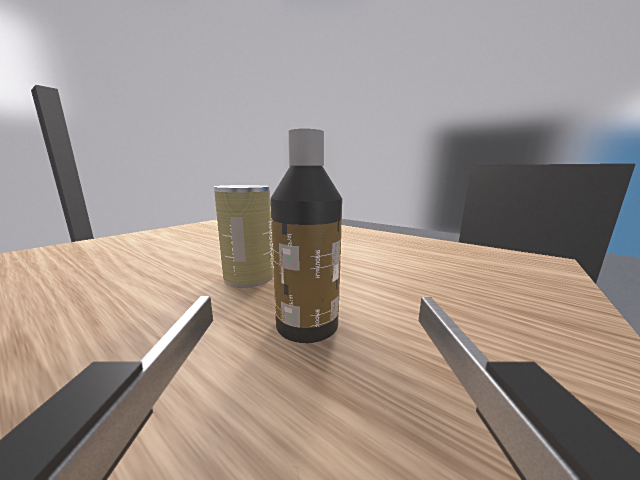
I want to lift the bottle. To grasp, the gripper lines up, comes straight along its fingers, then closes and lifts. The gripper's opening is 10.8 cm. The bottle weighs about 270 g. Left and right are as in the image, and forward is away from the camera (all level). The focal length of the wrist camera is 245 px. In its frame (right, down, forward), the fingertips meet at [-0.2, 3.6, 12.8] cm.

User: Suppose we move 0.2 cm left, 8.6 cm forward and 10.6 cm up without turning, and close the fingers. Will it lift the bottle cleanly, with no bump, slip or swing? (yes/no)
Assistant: no
